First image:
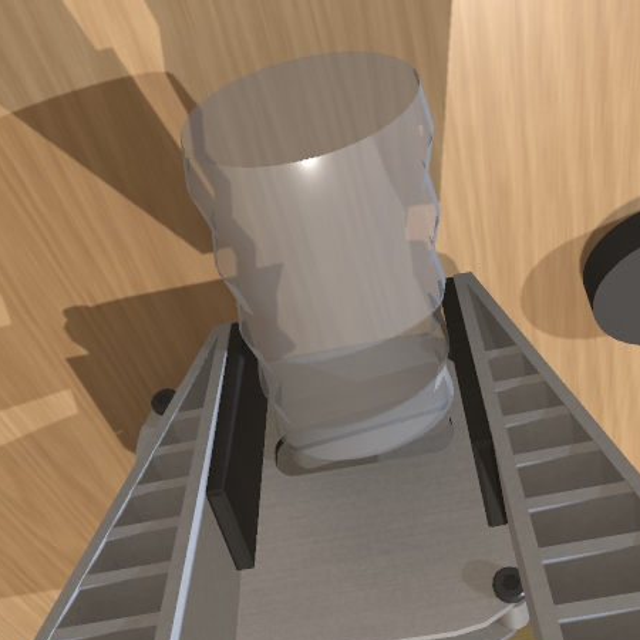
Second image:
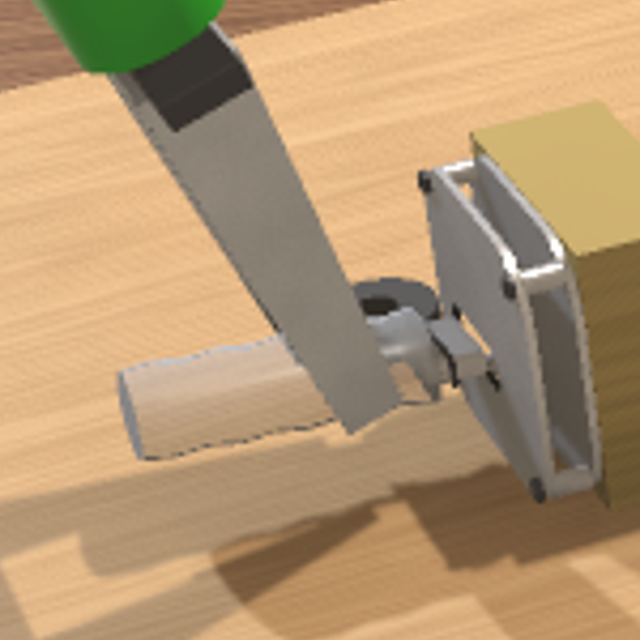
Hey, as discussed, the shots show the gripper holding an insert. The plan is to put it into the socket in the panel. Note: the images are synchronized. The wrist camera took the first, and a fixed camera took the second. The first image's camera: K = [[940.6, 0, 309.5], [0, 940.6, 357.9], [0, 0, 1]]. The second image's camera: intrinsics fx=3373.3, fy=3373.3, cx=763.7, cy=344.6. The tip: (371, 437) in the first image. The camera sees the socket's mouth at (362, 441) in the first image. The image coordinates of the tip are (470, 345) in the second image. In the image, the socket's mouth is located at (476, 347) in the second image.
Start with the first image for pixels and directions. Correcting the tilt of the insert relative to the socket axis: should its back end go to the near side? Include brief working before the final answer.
If it were straight, the insert would be seen about 34° from end-on
It's seen about 32° from end-on
Its back end leans 34 - 32 = 2° to the near side, so its tip points to the far side
Answer: no
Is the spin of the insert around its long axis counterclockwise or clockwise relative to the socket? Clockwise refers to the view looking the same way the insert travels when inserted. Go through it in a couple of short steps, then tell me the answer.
Across its tip, its midline runs from (298, 458) to (443, 417)
Matched to the socket, that would run from (297, 448) to (446, 426)
So it's rolled about 9° counterclockwise
Answer: counterclockwise
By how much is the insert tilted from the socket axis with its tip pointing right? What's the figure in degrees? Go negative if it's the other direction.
-2
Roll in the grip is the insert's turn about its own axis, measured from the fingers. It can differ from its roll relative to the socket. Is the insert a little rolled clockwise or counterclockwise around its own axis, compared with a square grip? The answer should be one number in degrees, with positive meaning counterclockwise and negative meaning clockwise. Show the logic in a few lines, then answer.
Across its tip, its midline runs from (298, 458) to (443, 417)
Square in the fingers, that would run from (297, 449) to (446, 426)
So it's rolled about 8° counterclockwise
Answer: +8
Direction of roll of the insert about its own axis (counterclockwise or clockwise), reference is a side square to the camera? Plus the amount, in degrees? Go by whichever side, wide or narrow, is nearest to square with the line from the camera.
4 degrees counterclockwise
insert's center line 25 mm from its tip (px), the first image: (352, 350)
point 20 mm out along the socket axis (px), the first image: (341, 371)
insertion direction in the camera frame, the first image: [0.21, 0.61, 0.77]
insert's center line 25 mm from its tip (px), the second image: (351, 369)
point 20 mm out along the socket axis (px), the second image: (382, 372)
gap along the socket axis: 0.7 mm
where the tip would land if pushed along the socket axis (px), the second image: (473, 344)
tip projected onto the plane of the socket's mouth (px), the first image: (371, 439)
